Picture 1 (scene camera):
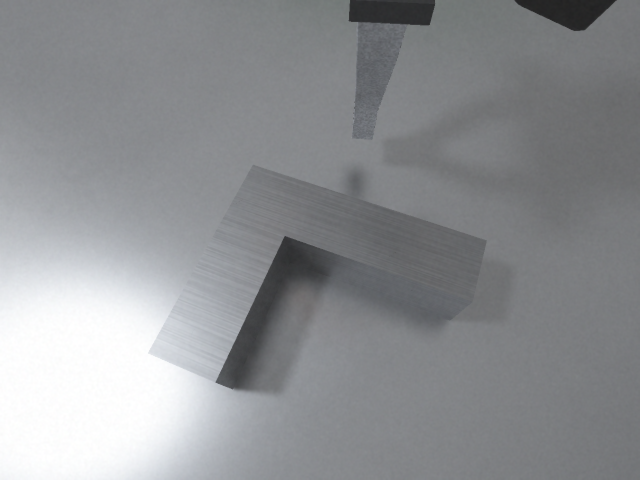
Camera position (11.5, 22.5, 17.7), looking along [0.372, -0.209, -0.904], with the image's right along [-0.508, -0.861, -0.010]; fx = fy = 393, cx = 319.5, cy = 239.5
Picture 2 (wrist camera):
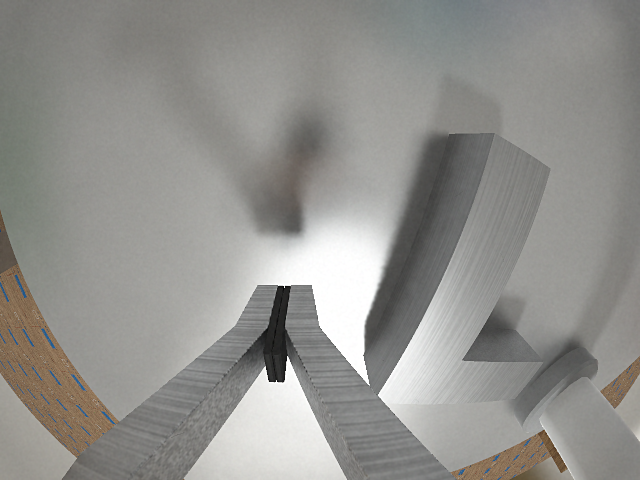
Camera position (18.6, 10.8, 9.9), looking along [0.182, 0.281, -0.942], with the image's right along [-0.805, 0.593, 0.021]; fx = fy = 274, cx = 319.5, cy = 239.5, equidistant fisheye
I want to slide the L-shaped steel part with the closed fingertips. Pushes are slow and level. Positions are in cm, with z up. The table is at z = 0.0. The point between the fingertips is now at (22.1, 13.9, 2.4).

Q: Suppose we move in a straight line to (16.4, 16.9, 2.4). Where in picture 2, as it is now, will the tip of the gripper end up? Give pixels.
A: (472, 267)

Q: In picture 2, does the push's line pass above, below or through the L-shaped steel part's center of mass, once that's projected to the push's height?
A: Above it

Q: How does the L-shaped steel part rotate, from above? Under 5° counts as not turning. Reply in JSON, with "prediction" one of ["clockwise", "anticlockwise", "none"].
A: {"prediction": "clockwise"}
